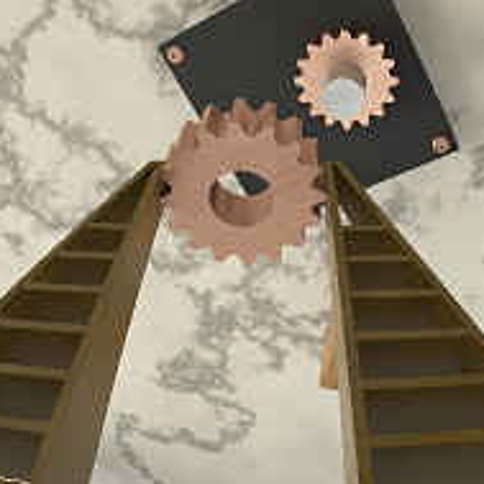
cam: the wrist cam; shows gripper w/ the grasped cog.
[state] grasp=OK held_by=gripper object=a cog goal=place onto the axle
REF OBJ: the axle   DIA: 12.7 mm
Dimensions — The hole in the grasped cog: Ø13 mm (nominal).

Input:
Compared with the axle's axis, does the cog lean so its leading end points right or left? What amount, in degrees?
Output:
Left, 9 degrees
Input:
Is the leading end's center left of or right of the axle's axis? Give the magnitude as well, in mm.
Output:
Left, 17.5 mm
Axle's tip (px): [342, 98]
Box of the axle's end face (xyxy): [321, 78, 364, 119]
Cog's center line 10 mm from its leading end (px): [242, 194]
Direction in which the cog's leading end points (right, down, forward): [-0.01, -0.51, 0.86]
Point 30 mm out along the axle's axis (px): [336, 138]
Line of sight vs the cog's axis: 30 degrees
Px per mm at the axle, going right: 3.4
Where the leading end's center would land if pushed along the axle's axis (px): [282, 93]
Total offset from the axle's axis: 18.0 mm
